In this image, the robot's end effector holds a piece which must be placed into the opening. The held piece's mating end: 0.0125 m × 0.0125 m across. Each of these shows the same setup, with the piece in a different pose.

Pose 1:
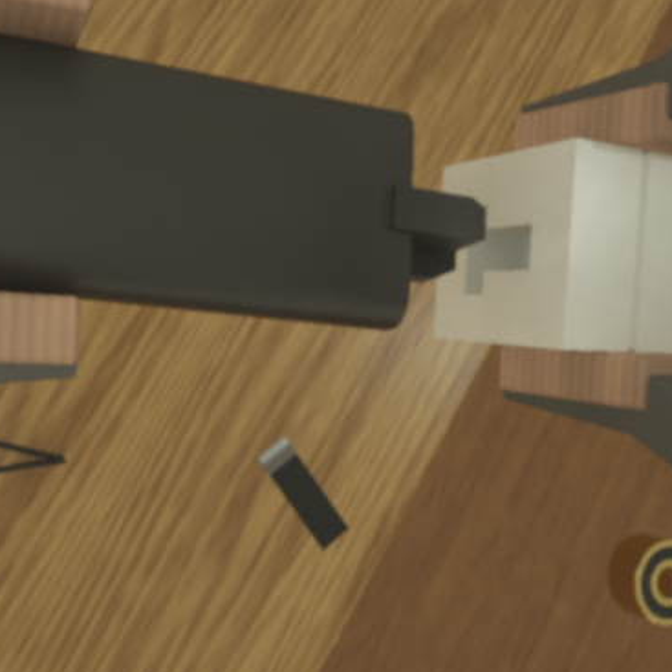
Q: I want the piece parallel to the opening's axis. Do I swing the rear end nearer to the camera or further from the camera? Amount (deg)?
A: 8° nearer
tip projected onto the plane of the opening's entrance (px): (504, 236)

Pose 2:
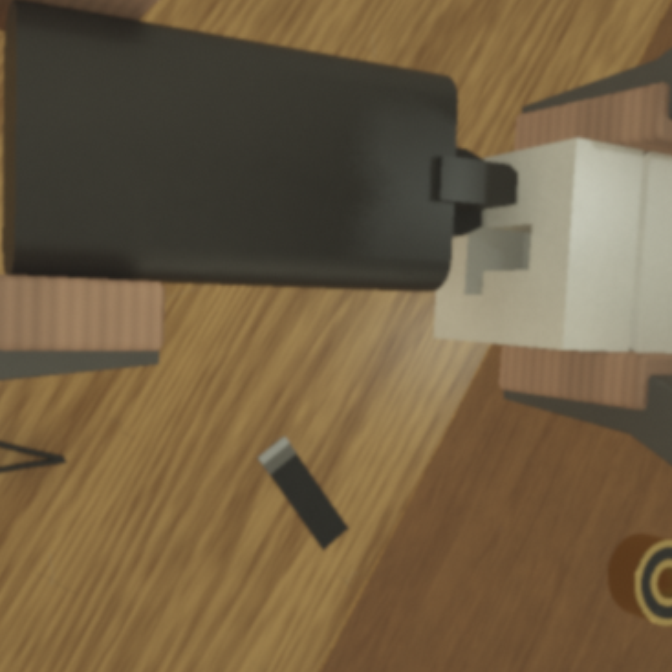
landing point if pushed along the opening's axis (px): (496, 192)

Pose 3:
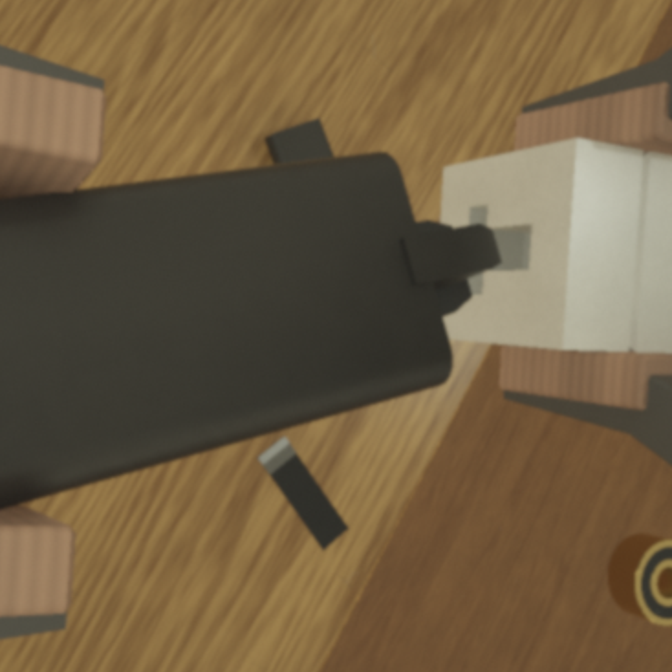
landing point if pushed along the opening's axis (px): (540, 262)
